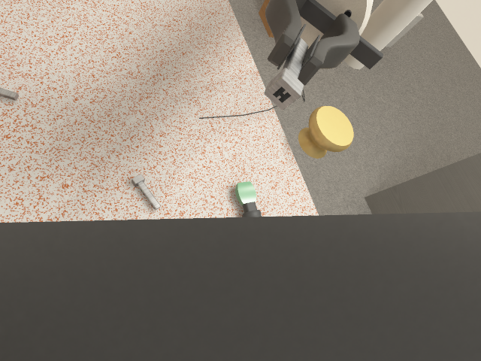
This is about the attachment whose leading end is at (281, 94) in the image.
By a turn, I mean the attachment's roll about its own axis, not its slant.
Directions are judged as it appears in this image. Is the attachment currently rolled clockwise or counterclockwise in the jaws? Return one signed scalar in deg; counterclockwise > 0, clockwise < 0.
-11
